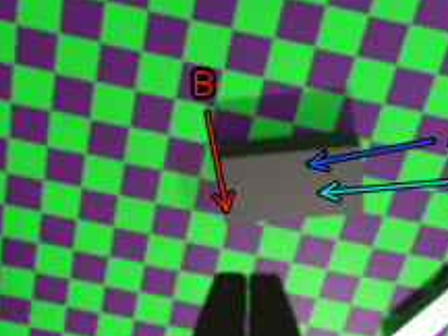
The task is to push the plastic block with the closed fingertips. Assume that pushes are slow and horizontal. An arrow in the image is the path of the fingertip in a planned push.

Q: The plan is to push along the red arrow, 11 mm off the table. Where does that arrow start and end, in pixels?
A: From (207, 112) to (226, 210)

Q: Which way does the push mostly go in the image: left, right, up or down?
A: down

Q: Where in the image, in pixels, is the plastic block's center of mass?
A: (289, 177)

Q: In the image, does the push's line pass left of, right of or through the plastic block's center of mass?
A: Left of it

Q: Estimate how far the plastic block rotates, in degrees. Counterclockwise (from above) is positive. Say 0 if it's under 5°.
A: 42
